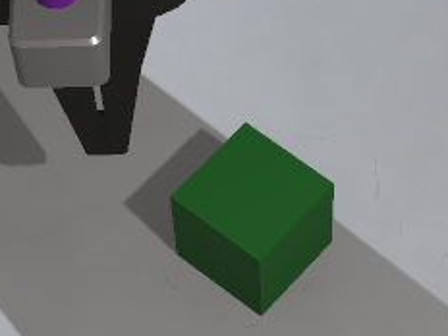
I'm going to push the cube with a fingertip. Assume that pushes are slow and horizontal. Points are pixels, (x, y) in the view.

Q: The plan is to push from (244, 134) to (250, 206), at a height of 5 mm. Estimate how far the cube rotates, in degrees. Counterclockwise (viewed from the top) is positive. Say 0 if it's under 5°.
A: 0
